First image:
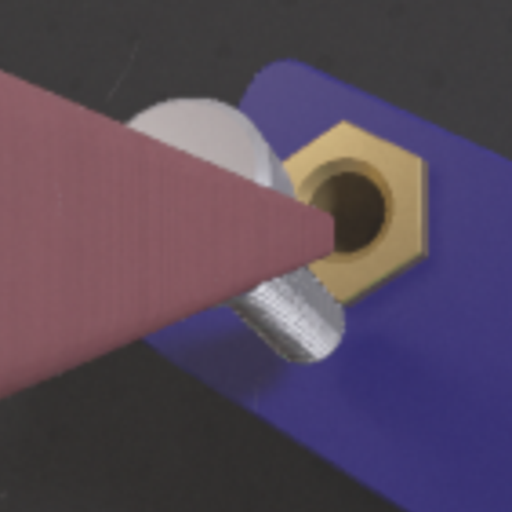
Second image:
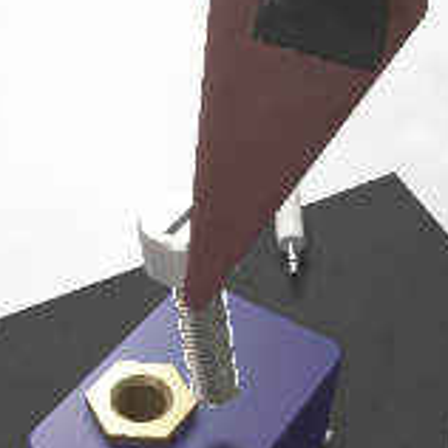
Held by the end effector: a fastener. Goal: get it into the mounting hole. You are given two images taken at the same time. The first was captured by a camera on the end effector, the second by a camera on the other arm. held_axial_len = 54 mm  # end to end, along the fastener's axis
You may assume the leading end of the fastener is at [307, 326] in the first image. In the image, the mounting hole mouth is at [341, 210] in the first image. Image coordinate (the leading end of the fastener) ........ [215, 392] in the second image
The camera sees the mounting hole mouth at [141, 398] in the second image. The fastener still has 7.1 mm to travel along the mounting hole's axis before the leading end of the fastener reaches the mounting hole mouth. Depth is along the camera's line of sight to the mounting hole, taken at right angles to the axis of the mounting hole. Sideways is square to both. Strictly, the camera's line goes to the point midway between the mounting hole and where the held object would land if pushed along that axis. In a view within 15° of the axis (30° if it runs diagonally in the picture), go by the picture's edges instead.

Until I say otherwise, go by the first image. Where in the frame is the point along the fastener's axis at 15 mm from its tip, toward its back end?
[276, 294]

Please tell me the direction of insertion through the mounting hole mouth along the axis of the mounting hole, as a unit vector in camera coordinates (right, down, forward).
[0.45, 0.18, 0.87]

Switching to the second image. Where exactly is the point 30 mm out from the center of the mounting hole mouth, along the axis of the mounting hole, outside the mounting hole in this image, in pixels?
[142, 315]

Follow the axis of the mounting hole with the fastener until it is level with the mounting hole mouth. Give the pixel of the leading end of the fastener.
[214, 410]

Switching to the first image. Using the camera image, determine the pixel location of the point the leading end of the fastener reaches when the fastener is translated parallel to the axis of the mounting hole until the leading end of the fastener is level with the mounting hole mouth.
[324, 332]

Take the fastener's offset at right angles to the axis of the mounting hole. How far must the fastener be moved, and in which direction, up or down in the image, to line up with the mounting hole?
18.2 mm up

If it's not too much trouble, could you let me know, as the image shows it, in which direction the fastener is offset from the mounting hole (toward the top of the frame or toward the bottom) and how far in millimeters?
Toward the bottom of the frame, 18.2 mm

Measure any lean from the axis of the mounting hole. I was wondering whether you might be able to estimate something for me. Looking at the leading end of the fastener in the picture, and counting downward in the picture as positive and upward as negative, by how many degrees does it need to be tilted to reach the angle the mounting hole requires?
-11.1°

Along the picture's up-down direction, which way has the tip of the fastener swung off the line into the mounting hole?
Downward

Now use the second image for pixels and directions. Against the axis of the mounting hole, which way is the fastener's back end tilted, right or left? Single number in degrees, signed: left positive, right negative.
10.0

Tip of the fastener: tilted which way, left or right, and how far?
10.0° to the right

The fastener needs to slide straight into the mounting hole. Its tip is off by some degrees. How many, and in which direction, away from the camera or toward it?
4.9 degrees, toward the camera.

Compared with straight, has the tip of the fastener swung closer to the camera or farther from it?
closer
